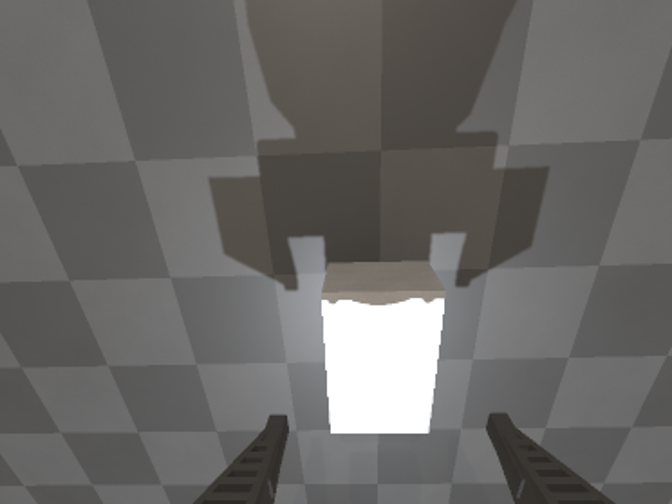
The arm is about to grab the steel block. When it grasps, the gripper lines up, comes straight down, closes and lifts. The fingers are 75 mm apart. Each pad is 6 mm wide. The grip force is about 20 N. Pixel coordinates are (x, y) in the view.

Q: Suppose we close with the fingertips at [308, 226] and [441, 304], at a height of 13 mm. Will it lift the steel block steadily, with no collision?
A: No.
